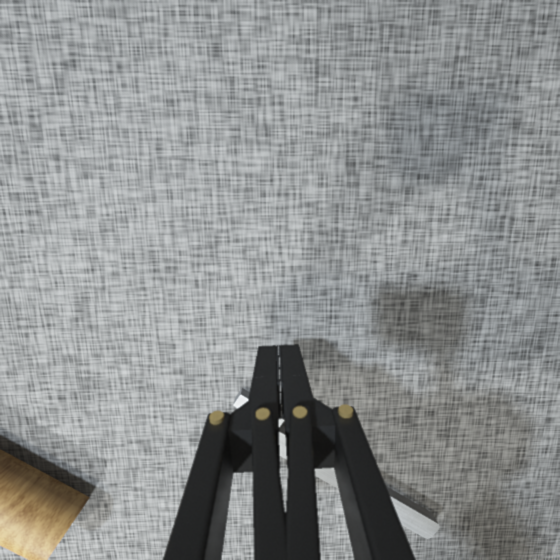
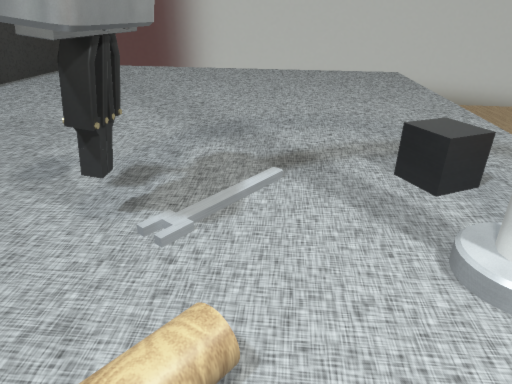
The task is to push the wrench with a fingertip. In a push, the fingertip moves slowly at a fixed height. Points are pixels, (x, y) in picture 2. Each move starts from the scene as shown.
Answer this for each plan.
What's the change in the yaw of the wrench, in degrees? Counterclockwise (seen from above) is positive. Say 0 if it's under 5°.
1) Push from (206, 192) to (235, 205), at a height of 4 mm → -23
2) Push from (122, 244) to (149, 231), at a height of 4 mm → 0
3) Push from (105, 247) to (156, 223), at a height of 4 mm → 0
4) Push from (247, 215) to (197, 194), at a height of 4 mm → -21
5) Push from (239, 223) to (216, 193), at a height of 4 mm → 0
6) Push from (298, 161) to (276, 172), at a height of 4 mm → 0
